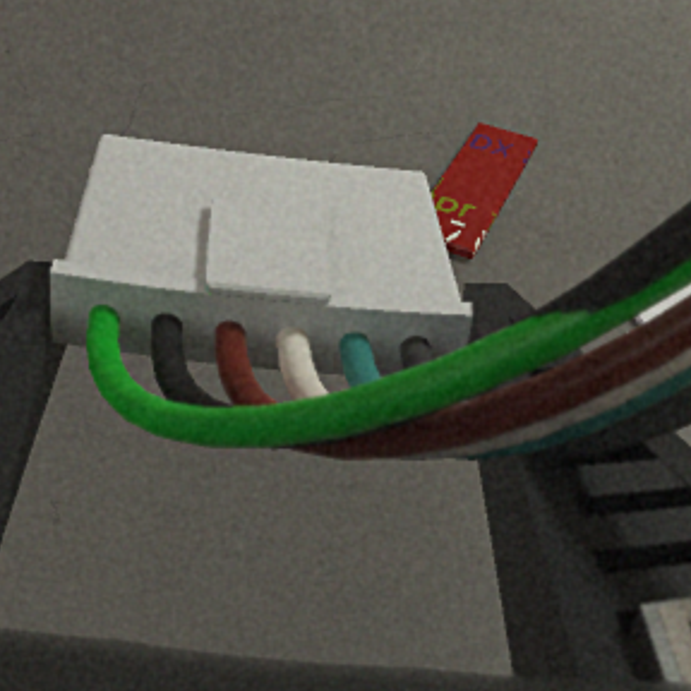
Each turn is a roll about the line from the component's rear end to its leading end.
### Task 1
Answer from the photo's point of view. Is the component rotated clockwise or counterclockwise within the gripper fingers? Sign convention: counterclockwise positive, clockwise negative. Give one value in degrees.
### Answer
-7
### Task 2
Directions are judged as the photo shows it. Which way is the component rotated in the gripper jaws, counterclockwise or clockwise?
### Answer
Clockwise
